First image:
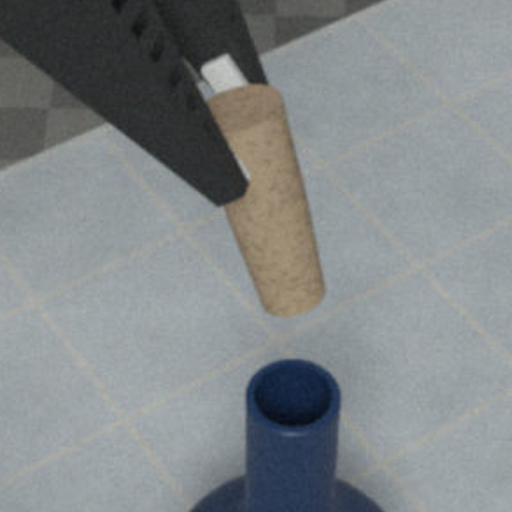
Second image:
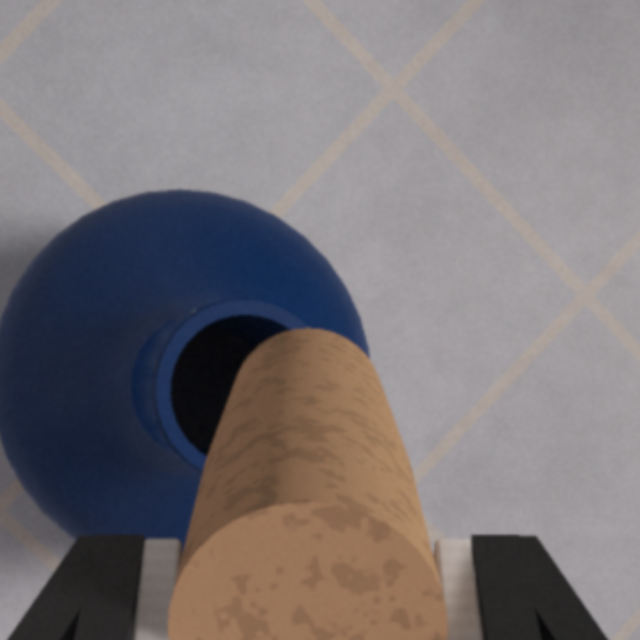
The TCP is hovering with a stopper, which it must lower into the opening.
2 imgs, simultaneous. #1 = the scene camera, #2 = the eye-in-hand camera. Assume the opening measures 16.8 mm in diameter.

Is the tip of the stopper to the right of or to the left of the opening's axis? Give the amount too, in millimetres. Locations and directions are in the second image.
right, 1.0 mm

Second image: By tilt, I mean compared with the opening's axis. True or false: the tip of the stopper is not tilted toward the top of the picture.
False

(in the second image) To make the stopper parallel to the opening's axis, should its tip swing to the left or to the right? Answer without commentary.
left

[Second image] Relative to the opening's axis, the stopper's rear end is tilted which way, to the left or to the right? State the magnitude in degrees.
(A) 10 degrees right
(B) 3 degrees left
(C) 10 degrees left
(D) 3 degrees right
C

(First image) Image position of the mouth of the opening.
(293,395)

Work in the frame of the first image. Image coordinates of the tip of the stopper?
(293,296)

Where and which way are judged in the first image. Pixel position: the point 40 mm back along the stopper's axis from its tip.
(243,126)

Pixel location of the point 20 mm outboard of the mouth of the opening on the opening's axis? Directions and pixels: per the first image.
(295,336)

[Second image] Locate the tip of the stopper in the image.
(307,401)

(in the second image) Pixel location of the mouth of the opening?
(246,391)

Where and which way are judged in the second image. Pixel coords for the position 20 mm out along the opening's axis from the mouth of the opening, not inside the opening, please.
(273,394)

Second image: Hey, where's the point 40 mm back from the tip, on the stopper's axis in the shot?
(307,603)

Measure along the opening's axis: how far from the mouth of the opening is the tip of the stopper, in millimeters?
33.6 mm

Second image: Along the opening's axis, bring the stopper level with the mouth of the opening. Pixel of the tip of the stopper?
(255,395)

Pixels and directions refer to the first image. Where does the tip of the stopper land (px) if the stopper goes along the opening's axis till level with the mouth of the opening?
(290,398)

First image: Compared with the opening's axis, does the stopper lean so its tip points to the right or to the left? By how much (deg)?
right, 15 degrees

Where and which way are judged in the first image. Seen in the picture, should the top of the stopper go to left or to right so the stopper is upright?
right

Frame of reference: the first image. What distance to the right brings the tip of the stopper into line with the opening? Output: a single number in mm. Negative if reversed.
+0.6

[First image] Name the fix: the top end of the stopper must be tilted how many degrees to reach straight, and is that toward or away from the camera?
13 degrees toward the camera

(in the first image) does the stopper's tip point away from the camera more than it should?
no
